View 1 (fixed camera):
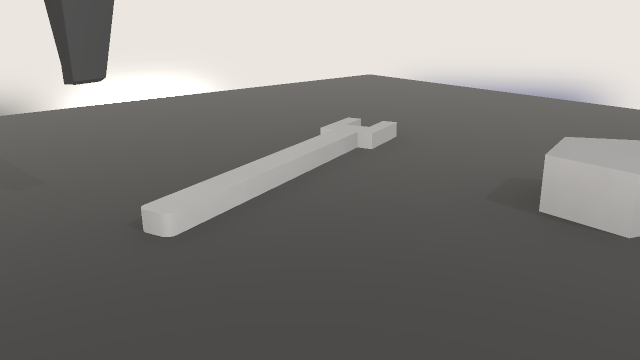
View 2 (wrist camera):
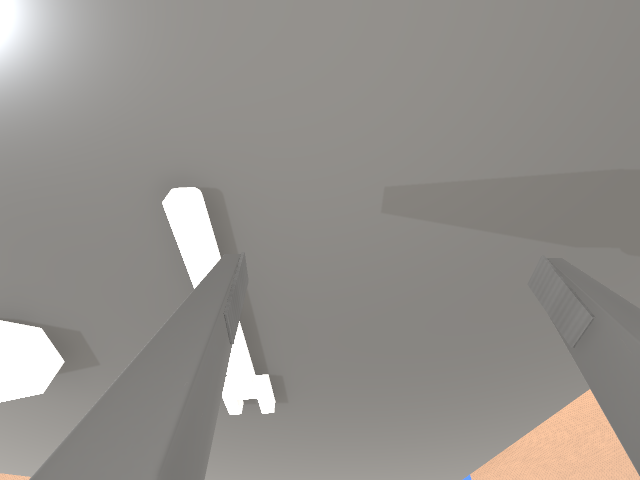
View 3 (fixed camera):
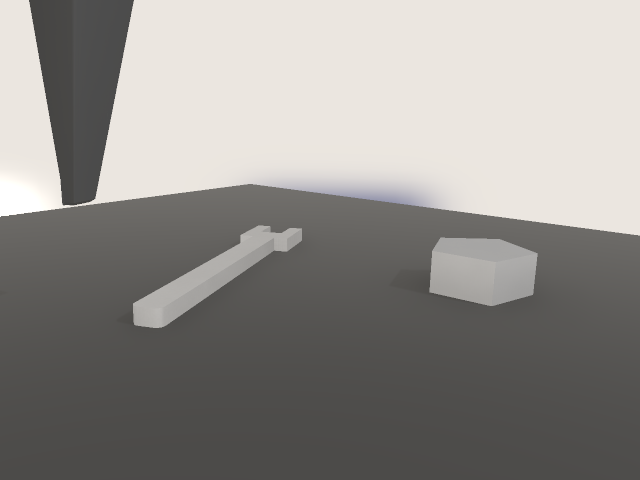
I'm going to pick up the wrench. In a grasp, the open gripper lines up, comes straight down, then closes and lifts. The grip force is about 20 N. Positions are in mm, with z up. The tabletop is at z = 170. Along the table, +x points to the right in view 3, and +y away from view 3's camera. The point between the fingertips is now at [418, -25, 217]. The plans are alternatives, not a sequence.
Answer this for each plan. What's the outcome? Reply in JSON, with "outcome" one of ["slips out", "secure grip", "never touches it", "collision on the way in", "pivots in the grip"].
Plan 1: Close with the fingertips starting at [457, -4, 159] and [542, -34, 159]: {"outcome": "collision on the way in"}
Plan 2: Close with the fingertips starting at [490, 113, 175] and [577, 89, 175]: {"outcome": "secure grip"}
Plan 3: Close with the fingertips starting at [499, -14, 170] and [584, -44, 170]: {"outcome": "collision on the way in"}
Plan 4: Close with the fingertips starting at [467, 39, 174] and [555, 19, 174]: {"outcome": "secure grip"}
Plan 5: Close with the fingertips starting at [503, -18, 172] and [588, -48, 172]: {"outcome": "collision on the way in"}
